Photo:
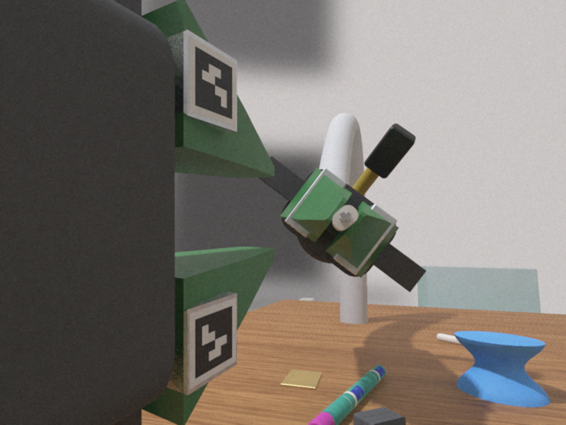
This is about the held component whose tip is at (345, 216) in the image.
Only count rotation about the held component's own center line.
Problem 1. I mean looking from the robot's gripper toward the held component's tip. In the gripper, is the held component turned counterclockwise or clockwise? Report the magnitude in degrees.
counterclockwise, 12°
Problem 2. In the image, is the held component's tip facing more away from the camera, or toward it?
toward
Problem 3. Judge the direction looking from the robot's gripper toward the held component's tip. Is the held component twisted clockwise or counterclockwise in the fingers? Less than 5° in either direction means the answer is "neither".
counterclockwise
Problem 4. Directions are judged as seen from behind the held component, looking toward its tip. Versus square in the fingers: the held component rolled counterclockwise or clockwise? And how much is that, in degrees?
counterclockwise, 12°
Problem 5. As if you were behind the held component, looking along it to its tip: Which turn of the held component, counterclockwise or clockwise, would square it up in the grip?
clockwise
